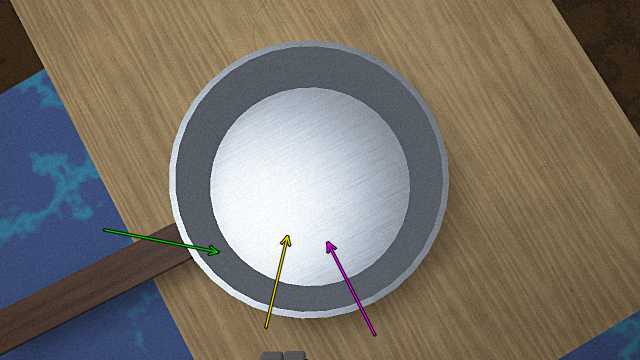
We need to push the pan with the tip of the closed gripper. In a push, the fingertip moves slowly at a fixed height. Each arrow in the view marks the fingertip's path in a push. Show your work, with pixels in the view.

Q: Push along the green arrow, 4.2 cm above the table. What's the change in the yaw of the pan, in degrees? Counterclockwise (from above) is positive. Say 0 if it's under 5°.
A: Center of mass: (297, 188)
Path: (104, 229) to (217, 252)
Looking along the push, its line passes 4.8 cm right of the center of mass.
Pushing on the right turns it counterclockwise.
Answer: 21
